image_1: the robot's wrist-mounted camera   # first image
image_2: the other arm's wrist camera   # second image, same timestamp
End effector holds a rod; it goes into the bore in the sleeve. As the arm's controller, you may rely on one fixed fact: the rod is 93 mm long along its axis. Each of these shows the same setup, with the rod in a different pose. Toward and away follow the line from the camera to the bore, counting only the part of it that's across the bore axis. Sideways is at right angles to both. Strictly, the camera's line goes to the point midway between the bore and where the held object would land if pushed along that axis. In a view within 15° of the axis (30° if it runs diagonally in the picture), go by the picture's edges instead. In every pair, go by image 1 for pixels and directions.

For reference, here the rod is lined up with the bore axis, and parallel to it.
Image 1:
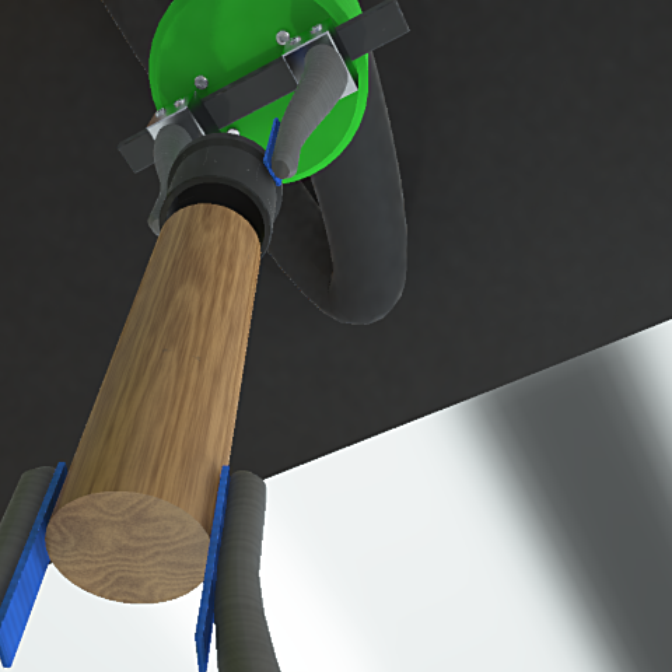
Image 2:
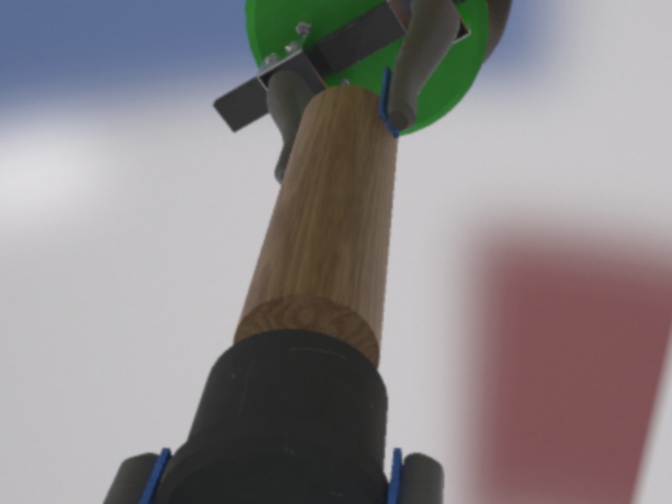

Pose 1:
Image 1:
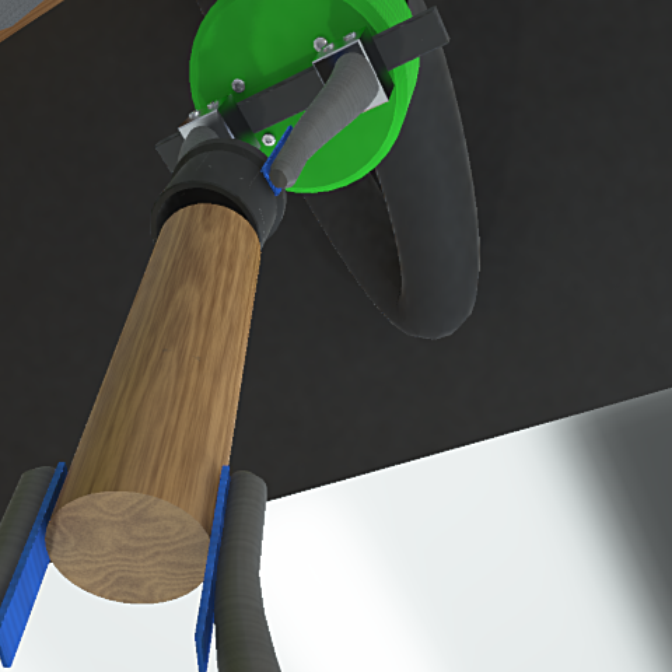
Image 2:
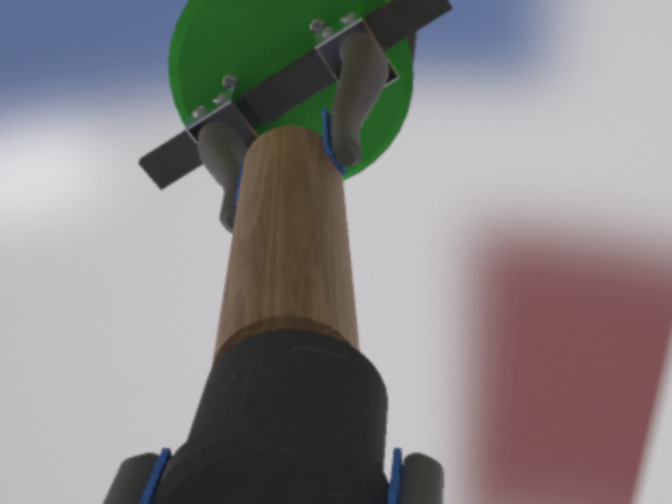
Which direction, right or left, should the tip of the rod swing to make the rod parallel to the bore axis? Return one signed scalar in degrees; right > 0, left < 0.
+7
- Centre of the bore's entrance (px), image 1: (204,234)

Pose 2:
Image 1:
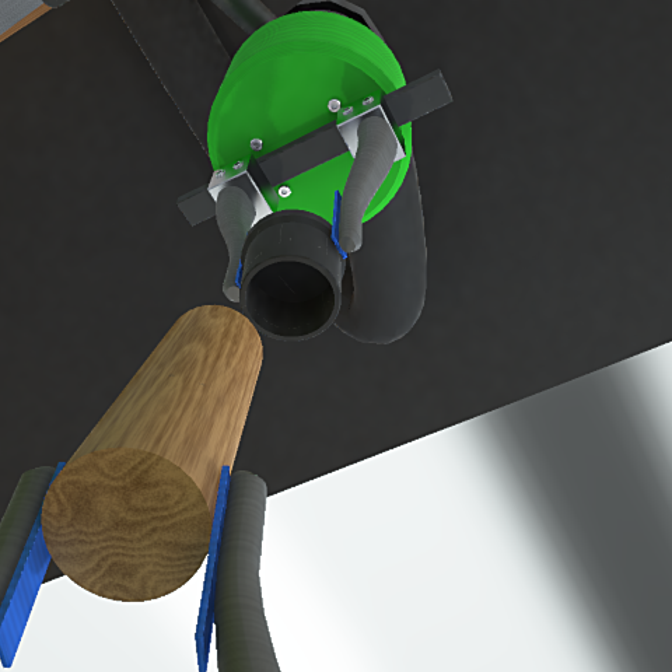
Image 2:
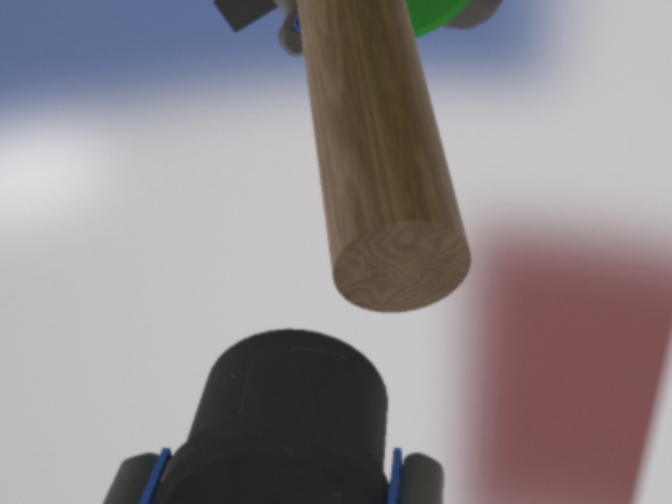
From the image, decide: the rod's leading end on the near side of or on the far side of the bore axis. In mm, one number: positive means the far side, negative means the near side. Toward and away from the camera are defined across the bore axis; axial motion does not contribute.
+3
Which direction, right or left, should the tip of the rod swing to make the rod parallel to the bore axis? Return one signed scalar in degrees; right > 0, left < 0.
-3
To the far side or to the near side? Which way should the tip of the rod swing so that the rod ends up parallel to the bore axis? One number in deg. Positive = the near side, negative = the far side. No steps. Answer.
+20
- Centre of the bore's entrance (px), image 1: (290,300)

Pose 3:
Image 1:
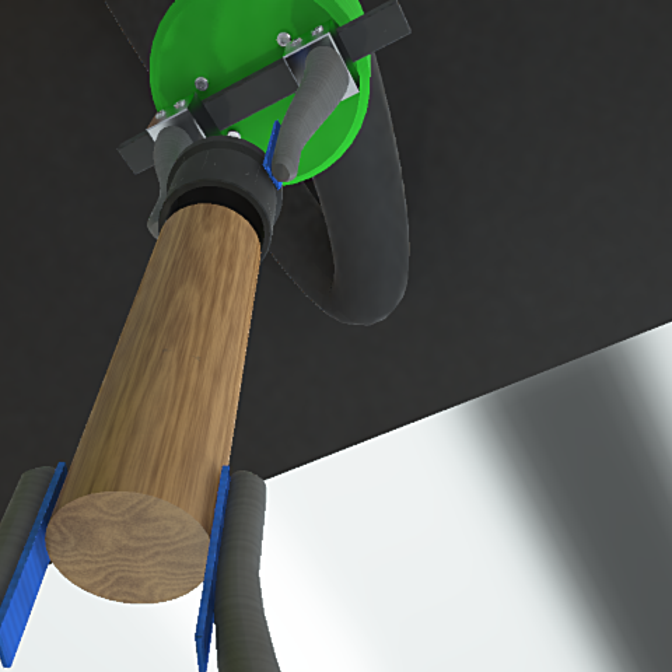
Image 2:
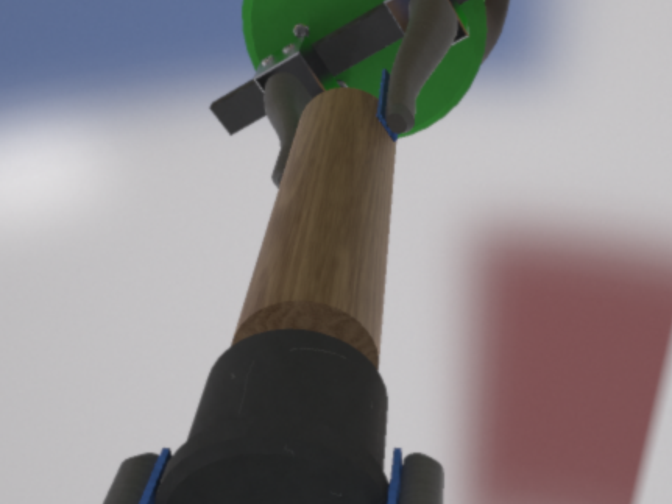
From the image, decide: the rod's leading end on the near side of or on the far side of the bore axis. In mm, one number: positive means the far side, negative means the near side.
0
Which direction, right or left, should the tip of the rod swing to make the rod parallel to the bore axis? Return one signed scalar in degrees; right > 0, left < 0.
0
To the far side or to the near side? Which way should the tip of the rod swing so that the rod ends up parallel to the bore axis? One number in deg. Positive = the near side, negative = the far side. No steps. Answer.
0
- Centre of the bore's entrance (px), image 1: (214,232)

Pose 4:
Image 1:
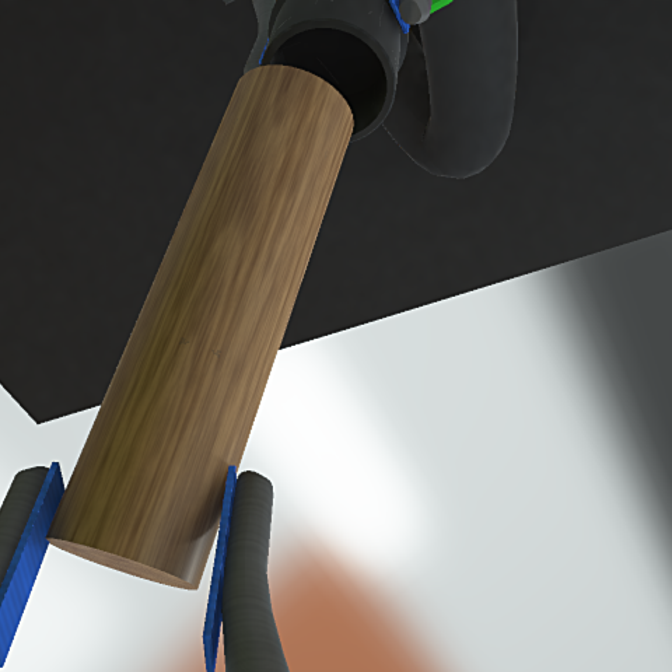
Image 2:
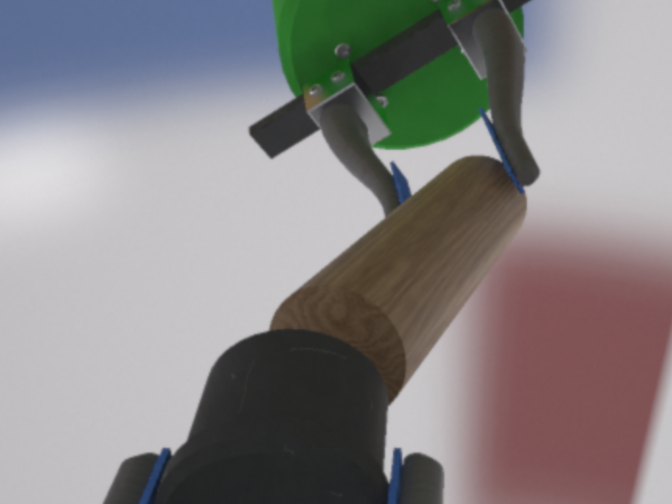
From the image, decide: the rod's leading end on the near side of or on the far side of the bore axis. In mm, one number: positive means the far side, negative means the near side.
+2
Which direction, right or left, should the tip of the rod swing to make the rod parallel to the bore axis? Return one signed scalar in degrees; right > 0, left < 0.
-5
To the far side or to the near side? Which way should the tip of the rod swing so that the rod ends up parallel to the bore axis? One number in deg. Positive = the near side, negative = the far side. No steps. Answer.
-20
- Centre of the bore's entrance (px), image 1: (326,86)
